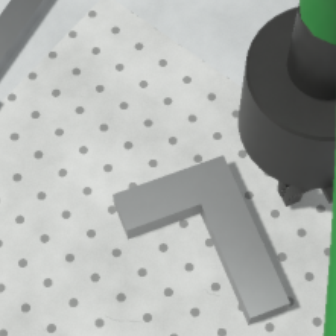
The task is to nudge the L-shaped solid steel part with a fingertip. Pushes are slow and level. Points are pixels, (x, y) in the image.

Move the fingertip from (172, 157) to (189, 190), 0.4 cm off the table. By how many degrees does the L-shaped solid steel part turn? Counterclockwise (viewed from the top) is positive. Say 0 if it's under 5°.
0

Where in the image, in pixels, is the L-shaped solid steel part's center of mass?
(210, 227)

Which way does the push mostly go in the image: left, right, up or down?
down
